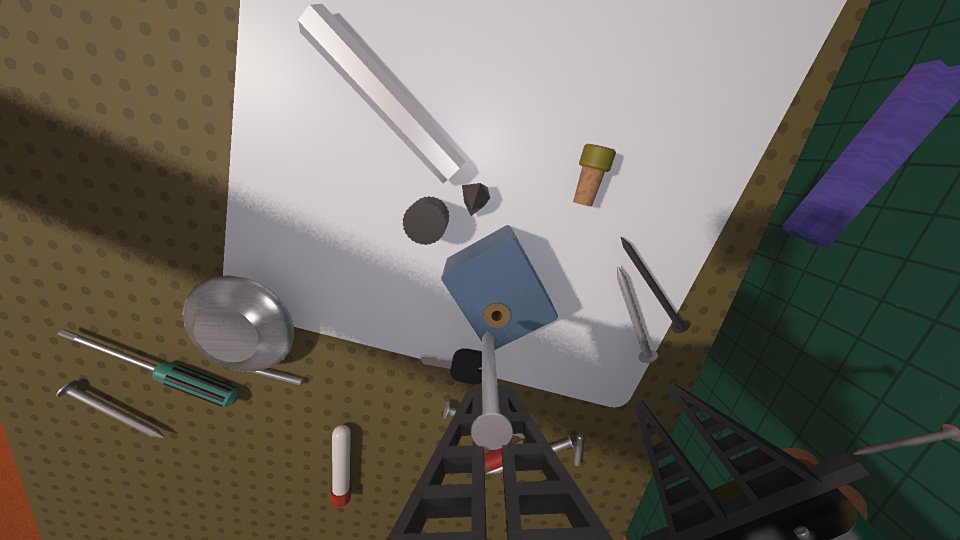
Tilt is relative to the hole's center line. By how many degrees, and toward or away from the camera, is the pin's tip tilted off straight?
5 degrees, away from the camera.
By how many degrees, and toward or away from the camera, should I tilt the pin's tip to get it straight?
5 degrees, toward the camera.
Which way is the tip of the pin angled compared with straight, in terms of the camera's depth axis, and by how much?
Away from the camera, 5°
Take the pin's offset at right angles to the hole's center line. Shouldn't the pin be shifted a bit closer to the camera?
No
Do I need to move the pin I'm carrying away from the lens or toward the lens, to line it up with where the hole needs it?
I need to move it away from the lens.
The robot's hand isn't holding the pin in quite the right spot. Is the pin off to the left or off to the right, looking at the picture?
It's off to the left.
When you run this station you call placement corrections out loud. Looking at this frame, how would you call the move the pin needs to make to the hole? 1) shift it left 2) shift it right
2
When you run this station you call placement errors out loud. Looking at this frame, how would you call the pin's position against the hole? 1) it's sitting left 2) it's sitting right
1
